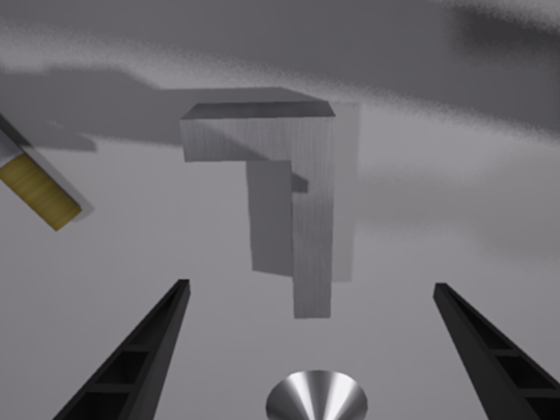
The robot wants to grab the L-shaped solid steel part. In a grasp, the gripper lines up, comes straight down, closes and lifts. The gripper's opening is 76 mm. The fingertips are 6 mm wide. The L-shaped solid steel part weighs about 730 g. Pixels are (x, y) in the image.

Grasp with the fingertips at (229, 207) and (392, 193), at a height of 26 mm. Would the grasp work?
Yes.
